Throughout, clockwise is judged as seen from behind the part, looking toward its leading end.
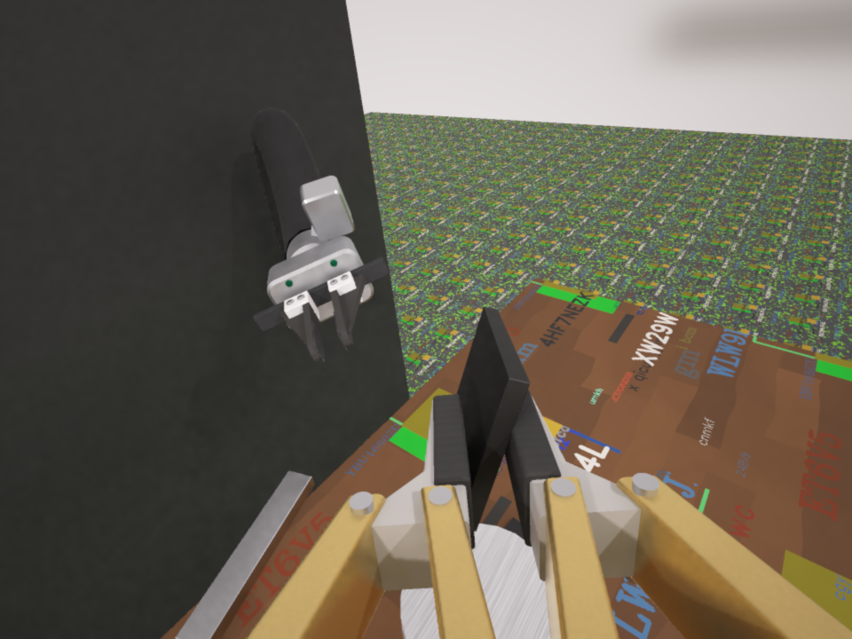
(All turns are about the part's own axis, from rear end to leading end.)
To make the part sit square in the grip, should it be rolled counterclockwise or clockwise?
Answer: counterclockwise
